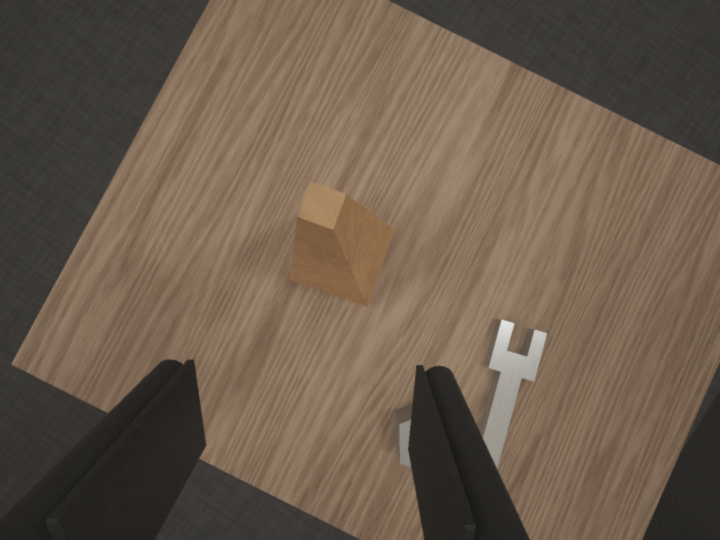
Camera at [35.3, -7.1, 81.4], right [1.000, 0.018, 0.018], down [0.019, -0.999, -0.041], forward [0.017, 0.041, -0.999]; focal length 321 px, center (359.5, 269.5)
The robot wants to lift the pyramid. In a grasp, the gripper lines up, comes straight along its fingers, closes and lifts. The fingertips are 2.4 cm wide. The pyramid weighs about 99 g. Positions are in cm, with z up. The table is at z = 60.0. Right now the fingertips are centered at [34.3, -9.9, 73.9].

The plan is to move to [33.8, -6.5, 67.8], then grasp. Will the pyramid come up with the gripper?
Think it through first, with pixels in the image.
Open fingertips: [262, 267] and [375, 270]
Their height above the table: 7.8 cm
Way in: clear.
The fingers overlap it by 2.7 cm from their tips.
Width at the pads: 3.0 cm
Once gripped, the pads press on it about 15° from head-on.
Weight: about 99 g
Center of mass: [339, 247]
The pads can hold that.
Answer: Yes.
